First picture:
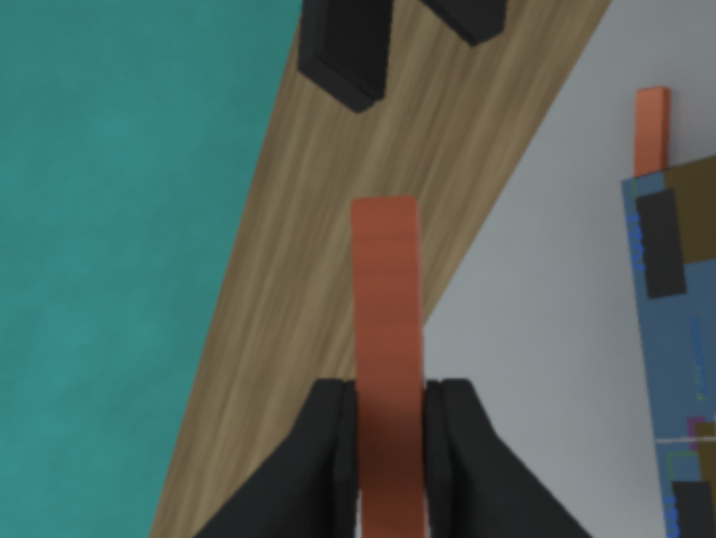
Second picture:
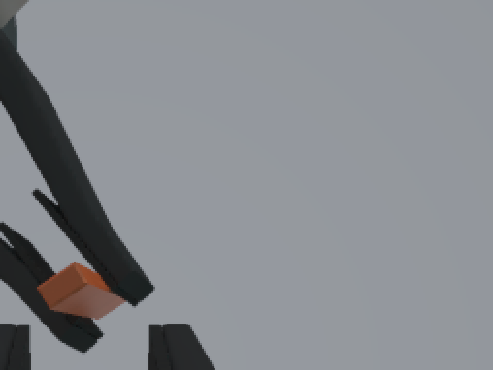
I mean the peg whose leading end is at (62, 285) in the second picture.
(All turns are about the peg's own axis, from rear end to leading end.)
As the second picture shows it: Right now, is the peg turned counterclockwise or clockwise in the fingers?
Clockwise
